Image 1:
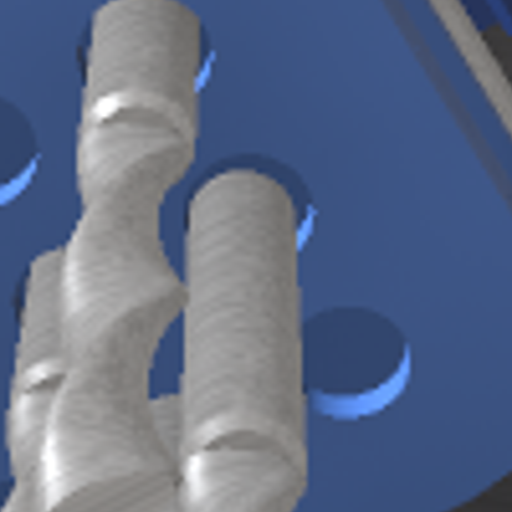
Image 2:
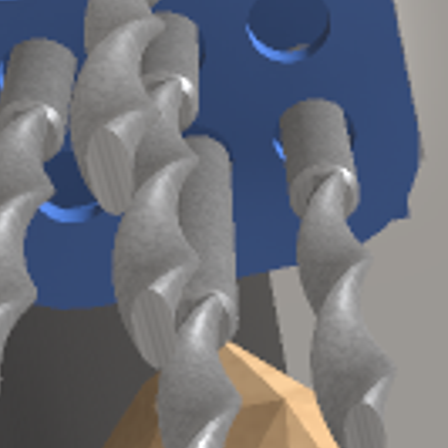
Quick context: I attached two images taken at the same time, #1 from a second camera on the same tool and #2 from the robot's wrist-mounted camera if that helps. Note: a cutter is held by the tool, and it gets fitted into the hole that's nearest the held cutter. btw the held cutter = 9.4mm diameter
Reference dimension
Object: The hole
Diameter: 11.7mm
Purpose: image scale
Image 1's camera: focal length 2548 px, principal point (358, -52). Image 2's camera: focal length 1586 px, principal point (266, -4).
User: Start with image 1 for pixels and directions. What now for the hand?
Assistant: It's lined up and straight, so guide it straight in.
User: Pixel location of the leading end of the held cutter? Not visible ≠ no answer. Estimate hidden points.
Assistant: (241, 213)
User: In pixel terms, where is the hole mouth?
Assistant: (248, 212)
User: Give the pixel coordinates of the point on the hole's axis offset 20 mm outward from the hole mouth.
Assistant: (249, 323)
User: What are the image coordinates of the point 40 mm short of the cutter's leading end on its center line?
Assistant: (243, 458)
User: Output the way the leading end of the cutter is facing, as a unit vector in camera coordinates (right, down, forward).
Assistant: [-0.05, -0.36, 0.93]
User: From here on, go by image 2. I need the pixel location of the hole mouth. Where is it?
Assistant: (192, 161)
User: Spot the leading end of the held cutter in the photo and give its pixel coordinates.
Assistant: (197, 162)
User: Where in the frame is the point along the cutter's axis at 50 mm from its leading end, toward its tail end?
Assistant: (199, 363)
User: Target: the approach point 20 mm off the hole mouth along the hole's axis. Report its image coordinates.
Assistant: (193, 231)
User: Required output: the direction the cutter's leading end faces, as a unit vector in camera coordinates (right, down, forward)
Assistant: [-0.05, -0.36, 0.93]
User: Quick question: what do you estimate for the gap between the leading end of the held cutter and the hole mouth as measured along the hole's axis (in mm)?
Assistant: 1.0 mm
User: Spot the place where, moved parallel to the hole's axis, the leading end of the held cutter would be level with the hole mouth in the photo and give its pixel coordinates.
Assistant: (197, 159)
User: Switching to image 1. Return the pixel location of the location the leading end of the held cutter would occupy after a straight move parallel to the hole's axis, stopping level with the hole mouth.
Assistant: (241, 208)
